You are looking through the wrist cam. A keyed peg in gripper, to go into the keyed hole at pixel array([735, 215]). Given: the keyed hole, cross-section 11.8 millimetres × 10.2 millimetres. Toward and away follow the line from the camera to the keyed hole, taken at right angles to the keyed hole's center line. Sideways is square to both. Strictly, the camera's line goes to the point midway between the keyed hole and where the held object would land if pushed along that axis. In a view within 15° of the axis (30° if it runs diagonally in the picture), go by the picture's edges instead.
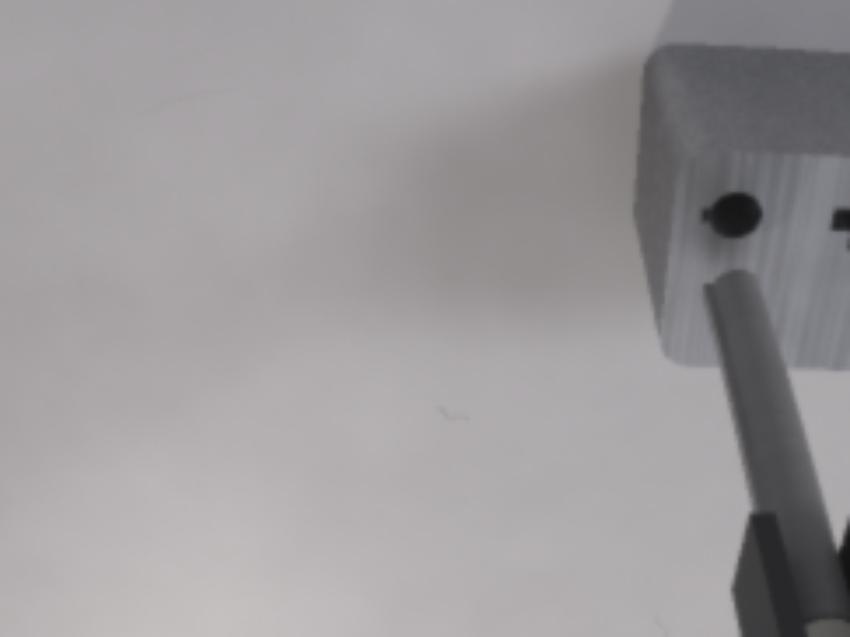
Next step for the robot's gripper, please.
Shift the keyed peg 4.3 mm right and 11.0 mm to the near side. Then push it straight in.
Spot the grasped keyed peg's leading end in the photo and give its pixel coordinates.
(735, 289)
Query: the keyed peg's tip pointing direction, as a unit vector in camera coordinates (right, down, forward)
[0.09, -0.72, 0.69]
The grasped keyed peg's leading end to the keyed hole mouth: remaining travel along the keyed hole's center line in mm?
7.1 mm
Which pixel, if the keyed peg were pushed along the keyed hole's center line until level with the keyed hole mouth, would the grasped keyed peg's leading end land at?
(729, 268)
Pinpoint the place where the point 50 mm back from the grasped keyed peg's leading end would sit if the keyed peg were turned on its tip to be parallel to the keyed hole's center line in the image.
(786, 472)
